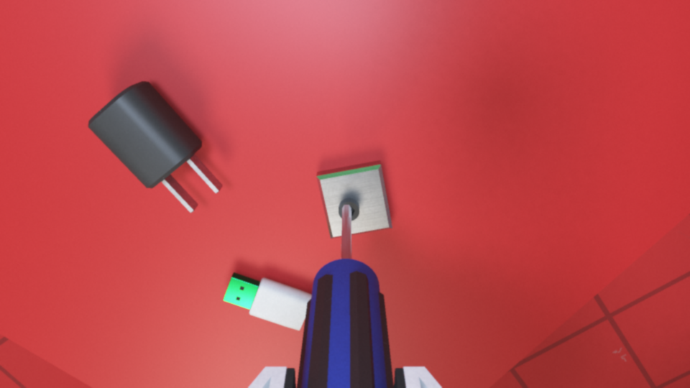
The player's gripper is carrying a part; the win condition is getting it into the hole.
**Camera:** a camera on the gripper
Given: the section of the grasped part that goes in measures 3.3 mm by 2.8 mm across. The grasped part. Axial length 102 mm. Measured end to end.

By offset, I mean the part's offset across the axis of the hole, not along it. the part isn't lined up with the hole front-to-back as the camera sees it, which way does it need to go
back, away from the camera
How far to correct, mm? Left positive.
-1 mm
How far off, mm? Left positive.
1 mm
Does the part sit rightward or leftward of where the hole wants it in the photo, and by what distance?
Leftward, 1 mm
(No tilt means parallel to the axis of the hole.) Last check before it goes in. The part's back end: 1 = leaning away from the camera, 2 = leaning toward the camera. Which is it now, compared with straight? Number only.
1
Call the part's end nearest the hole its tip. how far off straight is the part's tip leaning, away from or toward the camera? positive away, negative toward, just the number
-3°
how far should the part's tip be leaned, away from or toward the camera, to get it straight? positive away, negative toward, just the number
+3°
